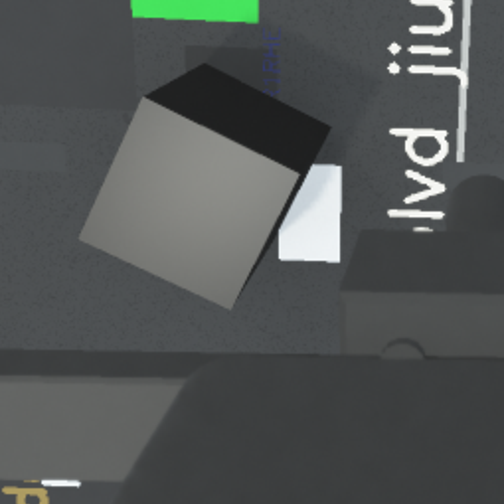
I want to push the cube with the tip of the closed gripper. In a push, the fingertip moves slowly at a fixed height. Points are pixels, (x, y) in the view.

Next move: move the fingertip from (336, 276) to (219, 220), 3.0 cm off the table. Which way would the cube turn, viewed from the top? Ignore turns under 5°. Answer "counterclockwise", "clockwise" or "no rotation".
clockwise
